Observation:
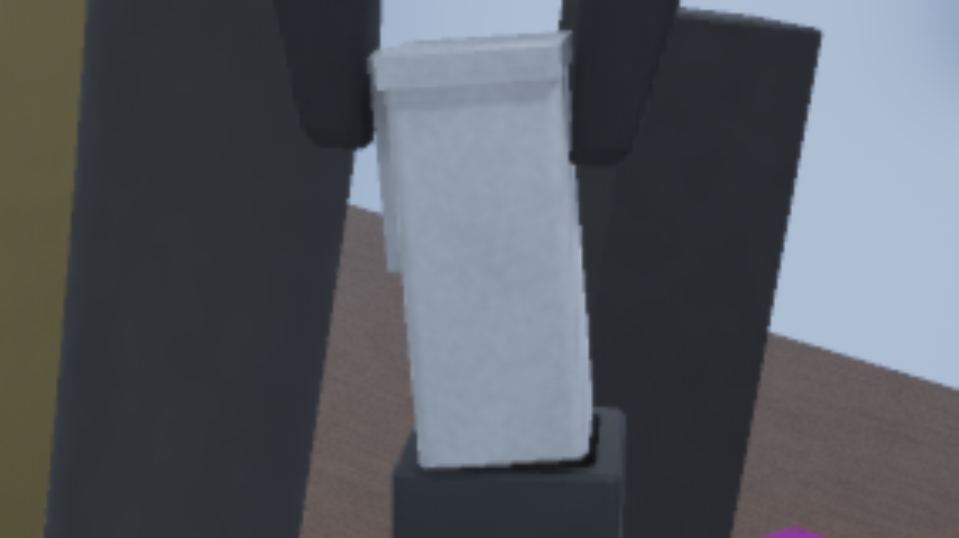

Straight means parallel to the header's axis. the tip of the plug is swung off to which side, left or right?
right
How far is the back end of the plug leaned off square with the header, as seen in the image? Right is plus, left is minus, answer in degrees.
-5°
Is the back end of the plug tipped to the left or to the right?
left
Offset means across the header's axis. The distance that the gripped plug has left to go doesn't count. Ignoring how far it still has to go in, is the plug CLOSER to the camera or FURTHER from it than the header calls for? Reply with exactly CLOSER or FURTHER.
CLOSER
